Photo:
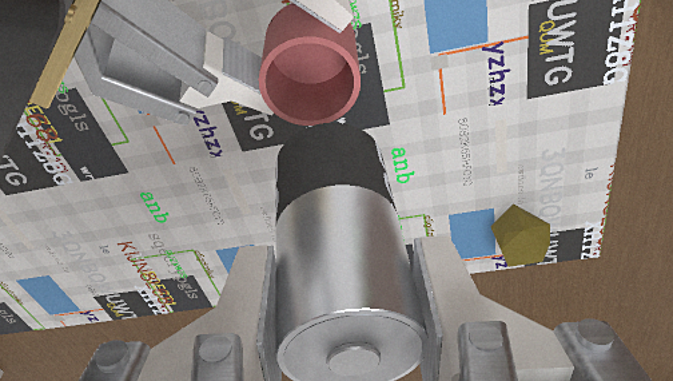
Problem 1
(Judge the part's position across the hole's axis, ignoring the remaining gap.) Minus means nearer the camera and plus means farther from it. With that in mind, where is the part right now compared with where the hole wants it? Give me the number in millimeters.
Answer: -2.5 mm

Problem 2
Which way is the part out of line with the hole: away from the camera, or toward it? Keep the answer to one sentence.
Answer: It is out of line toward the camera.

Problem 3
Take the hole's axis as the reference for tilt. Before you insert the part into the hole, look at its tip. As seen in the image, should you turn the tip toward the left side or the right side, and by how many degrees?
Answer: The right side, 3.4 degrees

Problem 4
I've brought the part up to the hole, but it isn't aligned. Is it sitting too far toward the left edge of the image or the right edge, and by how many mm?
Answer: The right edge, 5.1 mm
